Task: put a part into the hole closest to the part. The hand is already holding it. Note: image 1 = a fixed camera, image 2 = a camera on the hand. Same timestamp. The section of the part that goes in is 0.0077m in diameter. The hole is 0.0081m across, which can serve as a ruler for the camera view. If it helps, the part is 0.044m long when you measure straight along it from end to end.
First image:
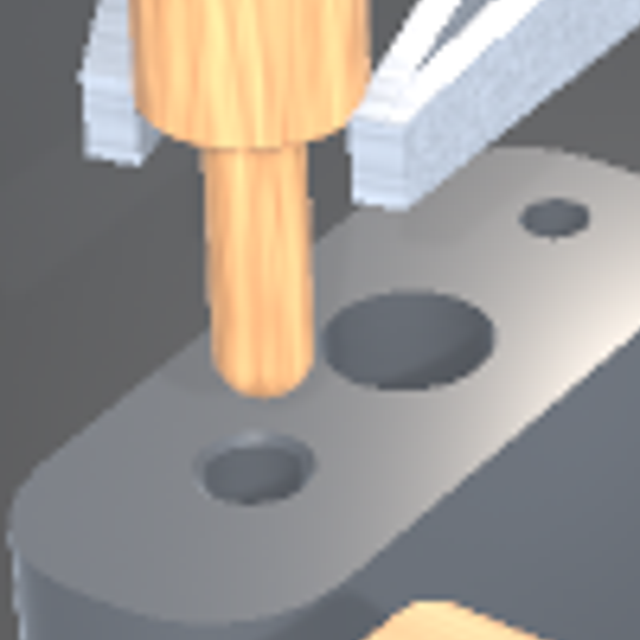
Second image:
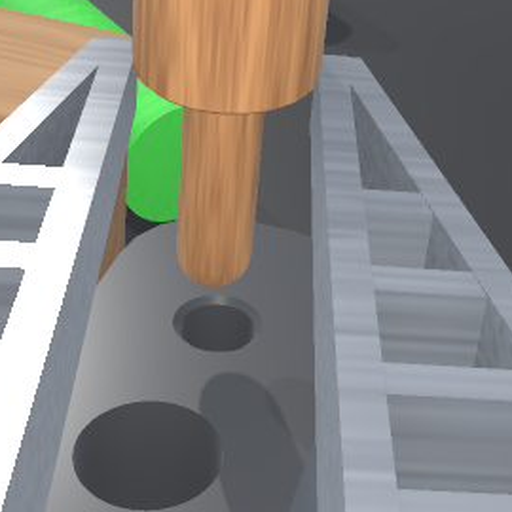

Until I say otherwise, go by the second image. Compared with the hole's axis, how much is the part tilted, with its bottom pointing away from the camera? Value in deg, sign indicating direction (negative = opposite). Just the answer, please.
+3

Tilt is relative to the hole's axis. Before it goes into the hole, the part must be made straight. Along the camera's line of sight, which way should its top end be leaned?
Away from the camera

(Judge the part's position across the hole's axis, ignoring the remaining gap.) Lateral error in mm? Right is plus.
-1 mm

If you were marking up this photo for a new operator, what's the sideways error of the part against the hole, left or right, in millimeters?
Left, 1 mm

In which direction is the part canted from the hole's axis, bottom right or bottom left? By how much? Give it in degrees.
0 degrees

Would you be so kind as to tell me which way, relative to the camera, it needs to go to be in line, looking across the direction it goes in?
Away from the camera
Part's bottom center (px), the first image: x=265, y=390
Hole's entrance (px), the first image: x=254, y=467
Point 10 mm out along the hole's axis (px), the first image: x=245, y=357
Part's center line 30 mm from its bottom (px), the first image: x=249, y=36
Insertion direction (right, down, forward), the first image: [0.01, 0.77, 0.64]
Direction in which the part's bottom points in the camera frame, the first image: [-0.01, 0.80, 0.59]
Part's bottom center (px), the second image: x=212, y=278
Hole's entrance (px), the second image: x=217, y=322
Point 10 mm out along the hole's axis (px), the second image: x=223, y=244
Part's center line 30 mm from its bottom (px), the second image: x=230, y=20
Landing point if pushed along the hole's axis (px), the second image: x=208, y=328
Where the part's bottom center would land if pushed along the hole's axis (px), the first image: x=270, y=461
